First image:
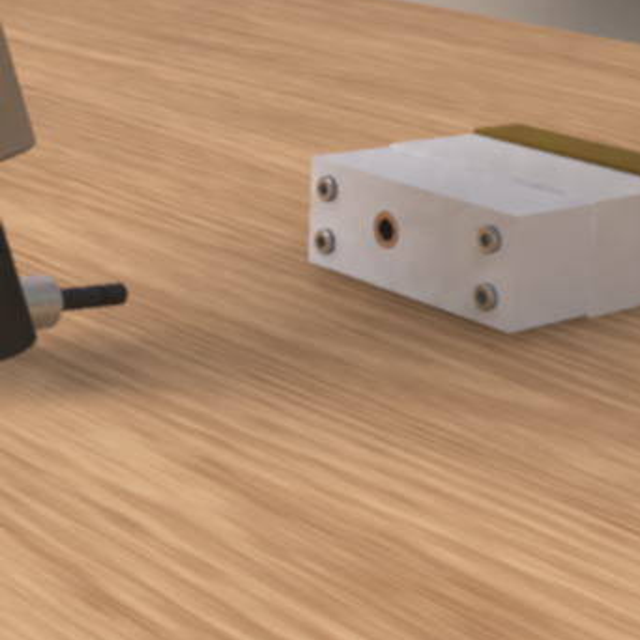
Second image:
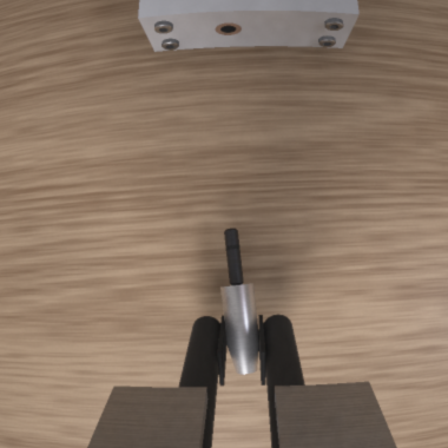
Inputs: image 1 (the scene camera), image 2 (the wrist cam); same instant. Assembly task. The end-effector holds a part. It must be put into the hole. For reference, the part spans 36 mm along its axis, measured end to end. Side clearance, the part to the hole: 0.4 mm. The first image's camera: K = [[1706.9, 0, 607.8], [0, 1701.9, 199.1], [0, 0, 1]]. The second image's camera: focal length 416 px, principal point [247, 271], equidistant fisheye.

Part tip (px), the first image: [123, 293]
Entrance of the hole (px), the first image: [386, 230]
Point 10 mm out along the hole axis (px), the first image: [341, 237]
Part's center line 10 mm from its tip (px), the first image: [68, 299]
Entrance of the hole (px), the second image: [228, 29]
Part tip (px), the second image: [230, 228]
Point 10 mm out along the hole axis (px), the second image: [228, 62]
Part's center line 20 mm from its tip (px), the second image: [239, 309]
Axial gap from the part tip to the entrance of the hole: 53 mm
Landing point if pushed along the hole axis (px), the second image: [227, 35]
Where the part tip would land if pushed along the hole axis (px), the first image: [384, 247]

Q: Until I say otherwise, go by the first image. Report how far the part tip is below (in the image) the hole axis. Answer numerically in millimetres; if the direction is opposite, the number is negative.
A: 3

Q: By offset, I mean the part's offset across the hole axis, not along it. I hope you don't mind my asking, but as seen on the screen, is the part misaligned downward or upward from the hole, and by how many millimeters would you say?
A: Downward, 3 mm

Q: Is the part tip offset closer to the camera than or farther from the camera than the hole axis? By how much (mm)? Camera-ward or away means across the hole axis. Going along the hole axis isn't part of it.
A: 1 mm farther

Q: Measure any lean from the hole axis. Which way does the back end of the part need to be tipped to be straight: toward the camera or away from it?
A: The back end needs to be tipped away from the camera.

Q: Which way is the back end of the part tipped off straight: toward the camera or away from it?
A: The back end is tipped toward the camera.

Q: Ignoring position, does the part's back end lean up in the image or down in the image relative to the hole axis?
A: Up
